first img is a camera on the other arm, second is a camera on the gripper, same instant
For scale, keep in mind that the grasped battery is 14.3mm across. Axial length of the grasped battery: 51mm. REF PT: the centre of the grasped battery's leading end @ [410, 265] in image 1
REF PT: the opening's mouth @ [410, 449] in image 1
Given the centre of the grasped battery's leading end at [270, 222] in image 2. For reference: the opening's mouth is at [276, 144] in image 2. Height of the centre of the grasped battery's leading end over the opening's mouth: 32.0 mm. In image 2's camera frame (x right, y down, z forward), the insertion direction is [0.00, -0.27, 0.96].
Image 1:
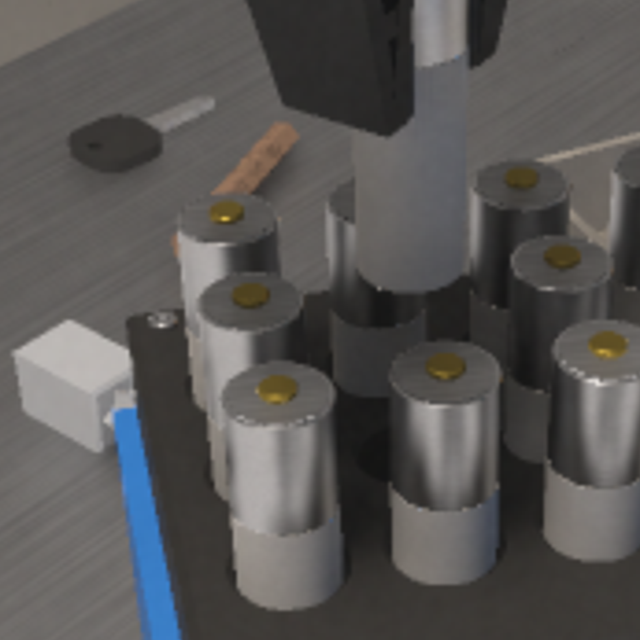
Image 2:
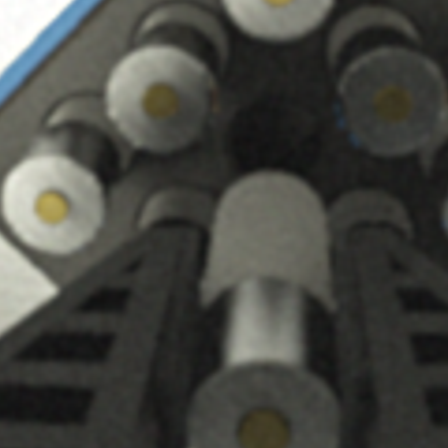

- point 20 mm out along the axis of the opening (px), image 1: [409, 335]
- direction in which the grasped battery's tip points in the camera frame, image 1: [-0.01, 0.75, 0.66]
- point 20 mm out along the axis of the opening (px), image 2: [275, 187]
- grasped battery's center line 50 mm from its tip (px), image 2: [264, 429]
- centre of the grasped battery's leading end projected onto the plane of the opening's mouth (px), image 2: [272, 148]
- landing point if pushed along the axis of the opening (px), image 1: [412, 453]
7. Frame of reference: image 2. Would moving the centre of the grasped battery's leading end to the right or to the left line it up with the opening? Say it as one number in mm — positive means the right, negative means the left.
+0.5
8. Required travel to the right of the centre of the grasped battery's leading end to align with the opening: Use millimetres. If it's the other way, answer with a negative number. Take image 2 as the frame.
+0.5
